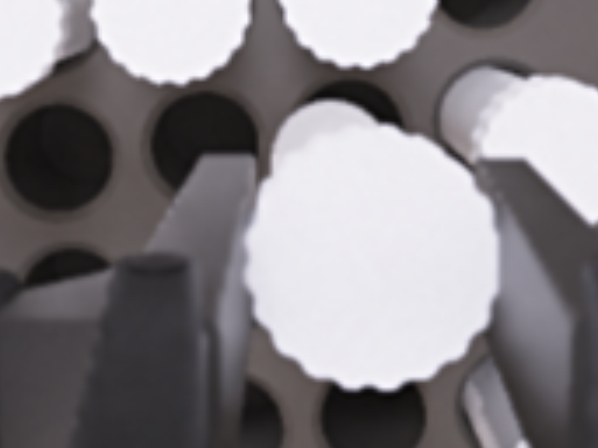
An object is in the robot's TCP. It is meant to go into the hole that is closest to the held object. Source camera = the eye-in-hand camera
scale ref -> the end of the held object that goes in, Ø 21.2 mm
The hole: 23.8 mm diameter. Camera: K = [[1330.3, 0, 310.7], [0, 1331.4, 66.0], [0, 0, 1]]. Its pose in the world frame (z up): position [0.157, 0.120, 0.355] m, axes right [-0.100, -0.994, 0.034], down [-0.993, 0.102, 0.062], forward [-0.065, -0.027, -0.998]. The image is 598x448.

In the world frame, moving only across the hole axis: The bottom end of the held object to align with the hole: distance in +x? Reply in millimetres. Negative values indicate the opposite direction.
-1
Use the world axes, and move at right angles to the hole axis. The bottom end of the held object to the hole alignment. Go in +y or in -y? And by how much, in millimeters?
-y, 6 mm
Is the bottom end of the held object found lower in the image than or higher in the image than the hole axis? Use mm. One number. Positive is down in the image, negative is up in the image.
0
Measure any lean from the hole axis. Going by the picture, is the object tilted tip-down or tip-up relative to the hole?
tip-down
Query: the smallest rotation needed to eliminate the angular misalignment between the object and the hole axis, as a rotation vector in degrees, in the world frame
[0, -2, 0]
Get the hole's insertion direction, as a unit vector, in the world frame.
[0.00, 0.00, -1.00]
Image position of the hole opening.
(350, 133)
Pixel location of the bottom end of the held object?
(330, 158)
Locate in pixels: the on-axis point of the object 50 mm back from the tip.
(343, 190)
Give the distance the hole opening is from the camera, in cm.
29.0 cm
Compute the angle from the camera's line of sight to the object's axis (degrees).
6°
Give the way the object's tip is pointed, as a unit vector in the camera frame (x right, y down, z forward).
[-0.03, -0.03, 1.00]
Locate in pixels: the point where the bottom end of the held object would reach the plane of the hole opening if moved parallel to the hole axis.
(321, 133)
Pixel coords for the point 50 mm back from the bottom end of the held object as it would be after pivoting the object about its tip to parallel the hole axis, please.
(346, 202)
